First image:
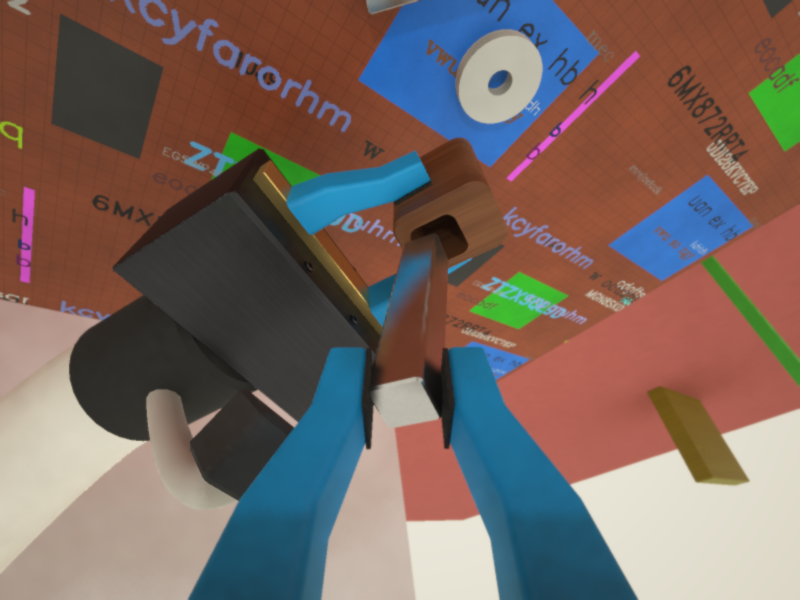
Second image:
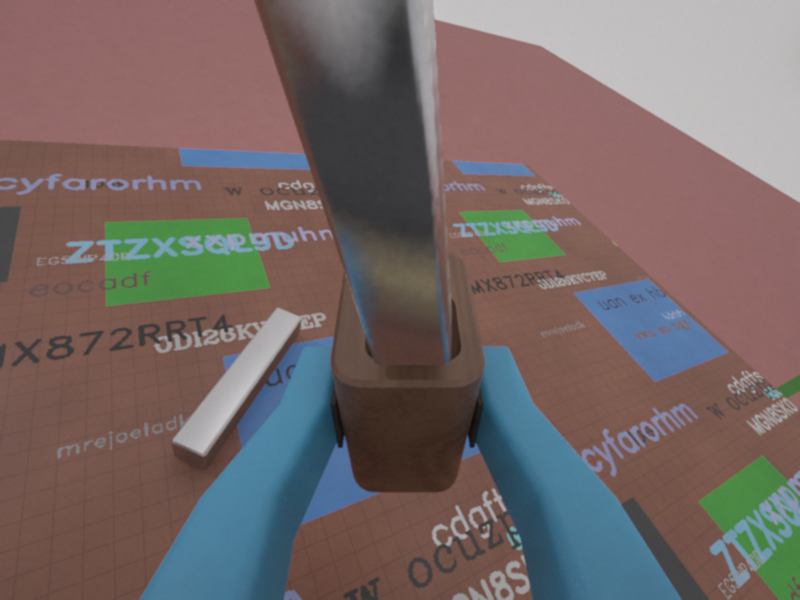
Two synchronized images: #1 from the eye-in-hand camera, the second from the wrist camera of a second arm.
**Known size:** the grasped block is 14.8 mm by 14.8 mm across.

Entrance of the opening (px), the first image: (439, 241)
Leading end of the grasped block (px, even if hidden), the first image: (426, 253)
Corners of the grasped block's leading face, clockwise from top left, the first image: (404, 244), (436, 233), (447, 262), (417, 271)
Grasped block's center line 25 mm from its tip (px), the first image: (421, 284)
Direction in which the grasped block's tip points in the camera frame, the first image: [0.12, -0.55, 0.83]
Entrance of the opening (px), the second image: (412, 324)
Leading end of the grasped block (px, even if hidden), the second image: (414, 334)
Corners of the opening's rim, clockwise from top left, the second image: (369, 292), (453, 292), (463, 361), (363, 361)
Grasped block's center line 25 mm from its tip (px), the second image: (396, 237)
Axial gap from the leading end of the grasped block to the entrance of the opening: 4.0 mm
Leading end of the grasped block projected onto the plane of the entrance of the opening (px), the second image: (413, 347)
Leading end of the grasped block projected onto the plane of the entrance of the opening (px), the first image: (425, 248)
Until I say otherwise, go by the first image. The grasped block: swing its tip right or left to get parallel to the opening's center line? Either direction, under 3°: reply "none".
Left
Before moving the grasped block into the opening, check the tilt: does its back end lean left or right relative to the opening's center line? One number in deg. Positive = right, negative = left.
-6
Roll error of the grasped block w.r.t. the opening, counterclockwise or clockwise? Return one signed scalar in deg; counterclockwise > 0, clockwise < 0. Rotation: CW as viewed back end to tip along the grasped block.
-5
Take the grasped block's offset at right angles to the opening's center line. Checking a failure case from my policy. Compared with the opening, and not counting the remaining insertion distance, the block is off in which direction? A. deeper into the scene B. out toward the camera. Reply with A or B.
A
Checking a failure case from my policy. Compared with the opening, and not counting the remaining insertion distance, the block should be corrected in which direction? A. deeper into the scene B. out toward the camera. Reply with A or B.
B
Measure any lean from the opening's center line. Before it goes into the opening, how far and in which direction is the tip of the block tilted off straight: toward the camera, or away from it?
6° away from the camera
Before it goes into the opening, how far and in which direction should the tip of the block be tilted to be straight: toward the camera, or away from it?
6° toward the camera
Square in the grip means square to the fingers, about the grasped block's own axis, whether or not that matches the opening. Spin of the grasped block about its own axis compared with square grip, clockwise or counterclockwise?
Counterclockwise
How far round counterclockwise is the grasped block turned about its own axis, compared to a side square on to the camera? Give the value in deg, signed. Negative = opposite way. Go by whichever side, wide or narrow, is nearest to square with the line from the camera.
+29
